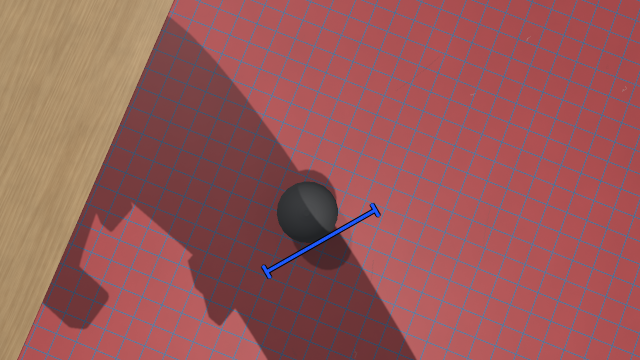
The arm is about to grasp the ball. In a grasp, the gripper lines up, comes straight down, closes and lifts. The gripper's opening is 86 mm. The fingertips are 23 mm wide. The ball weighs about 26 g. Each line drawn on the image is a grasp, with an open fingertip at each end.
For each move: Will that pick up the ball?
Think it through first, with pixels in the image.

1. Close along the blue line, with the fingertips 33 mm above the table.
Open fingertips: (266, 271) and (375, 210)
Way in: clear.
The fingers overlap it by 8 mm from their tips.
They meet a corner or a slope.
That's too steep for friction to hold.
Answer: No.
